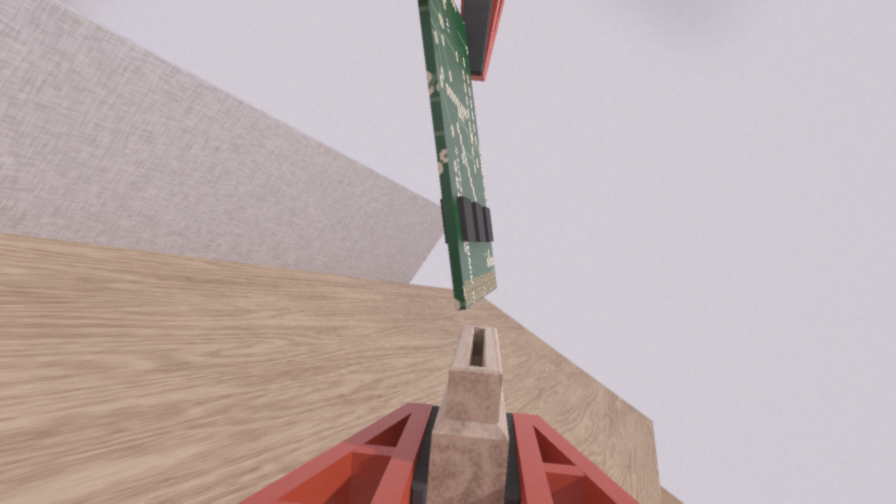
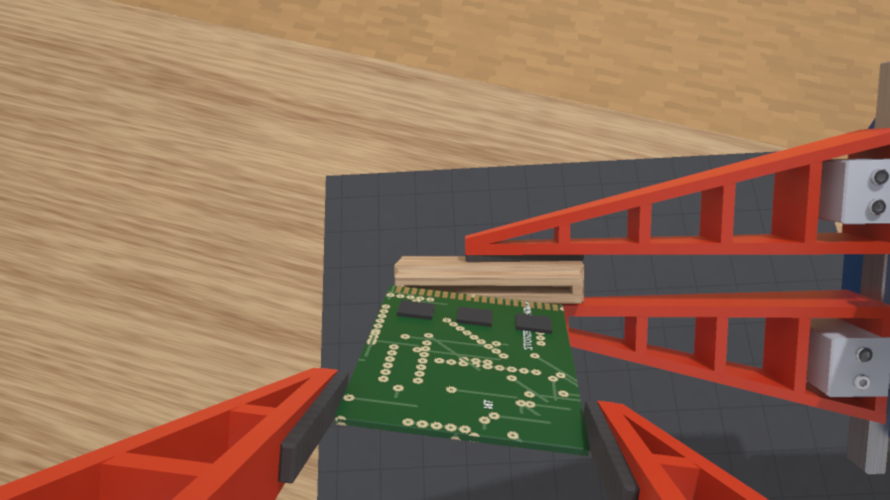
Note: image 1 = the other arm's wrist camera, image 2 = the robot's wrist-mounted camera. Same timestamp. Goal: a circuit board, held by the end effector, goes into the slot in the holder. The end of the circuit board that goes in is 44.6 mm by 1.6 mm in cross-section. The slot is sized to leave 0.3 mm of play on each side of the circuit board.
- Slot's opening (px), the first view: (478, 342)
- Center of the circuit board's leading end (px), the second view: (475, 297)
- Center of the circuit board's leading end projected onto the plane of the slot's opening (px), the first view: (476, 340)
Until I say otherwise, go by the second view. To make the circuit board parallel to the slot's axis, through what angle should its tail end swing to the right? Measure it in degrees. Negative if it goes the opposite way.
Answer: 0
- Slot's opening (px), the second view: (487, 289)
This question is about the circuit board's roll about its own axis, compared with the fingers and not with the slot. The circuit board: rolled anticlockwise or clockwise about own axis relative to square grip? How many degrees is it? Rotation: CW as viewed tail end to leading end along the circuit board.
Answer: 0 degrees
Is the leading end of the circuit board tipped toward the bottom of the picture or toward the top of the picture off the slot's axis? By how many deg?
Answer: Up, 12 degrees
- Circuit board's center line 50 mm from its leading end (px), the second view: (463, 411)
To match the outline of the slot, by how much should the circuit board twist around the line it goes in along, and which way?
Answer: Anticlockwise, 7°.
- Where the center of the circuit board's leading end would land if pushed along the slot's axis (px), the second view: (476, 290)
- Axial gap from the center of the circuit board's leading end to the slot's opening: 7.8 mm
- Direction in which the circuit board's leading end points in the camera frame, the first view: [0.12, 0.99, -0.01]
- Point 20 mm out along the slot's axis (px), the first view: (487, 229)
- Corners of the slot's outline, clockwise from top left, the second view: (404, 285), (572, 286), (572, 294), (404, 293)
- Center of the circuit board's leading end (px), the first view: (480, 297)
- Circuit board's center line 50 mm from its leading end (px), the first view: (446, 22)
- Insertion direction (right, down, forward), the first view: [-0.08, 1.00, 0.01]
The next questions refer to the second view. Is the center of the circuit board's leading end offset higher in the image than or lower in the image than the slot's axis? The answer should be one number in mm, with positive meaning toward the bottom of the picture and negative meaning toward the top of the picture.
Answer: 0.3
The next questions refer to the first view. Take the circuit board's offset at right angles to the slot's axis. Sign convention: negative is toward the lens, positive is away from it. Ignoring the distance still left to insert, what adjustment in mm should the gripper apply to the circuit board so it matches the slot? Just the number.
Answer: -2.8
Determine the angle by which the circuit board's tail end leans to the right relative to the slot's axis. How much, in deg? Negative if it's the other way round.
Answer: -12
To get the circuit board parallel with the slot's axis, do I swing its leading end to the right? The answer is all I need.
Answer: No
